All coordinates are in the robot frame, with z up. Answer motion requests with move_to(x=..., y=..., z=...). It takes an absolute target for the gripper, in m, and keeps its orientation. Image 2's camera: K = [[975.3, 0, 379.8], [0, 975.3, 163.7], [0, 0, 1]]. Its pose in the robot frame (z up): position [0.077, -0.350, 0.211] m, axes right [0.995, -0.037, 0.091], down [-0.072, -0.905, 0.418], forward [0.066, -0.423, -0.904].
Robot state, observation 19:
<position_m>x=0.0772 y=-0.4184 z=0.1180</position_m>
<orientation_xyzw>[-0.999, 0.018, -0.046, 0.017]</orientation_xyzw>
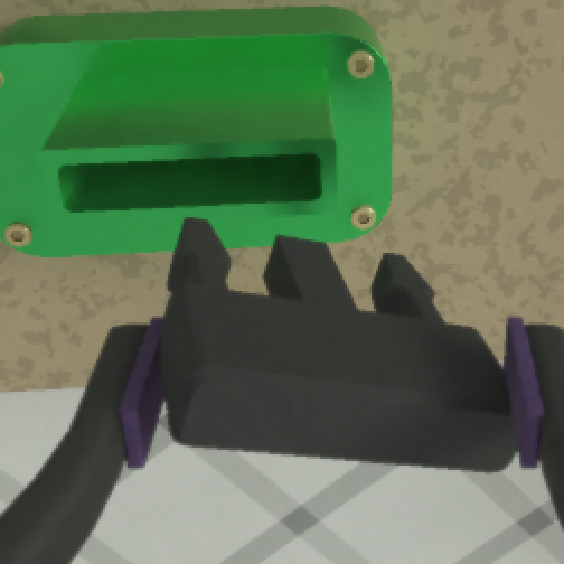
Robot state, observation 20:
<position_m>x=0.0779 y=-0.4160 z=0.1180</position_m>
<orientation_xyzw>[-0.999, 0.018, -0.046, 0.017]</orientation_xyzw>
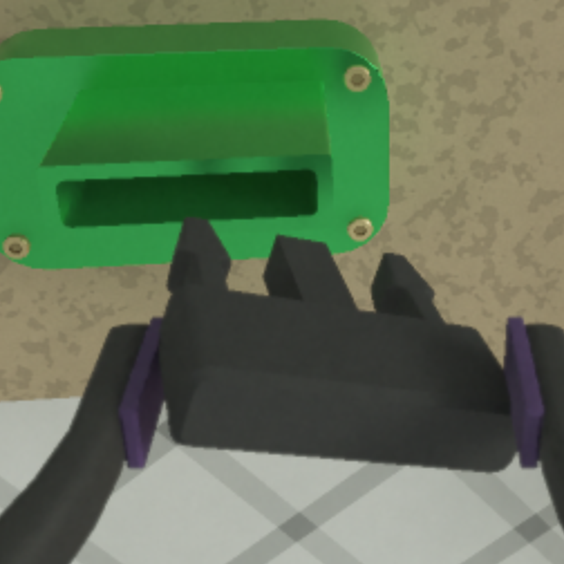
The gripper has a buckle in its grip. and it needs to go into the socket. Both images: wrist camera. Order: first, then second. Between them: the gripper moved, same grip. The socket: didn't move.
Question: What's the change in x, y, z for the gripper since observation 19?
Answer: x=0.0007 y=0.0024 z=0.0000
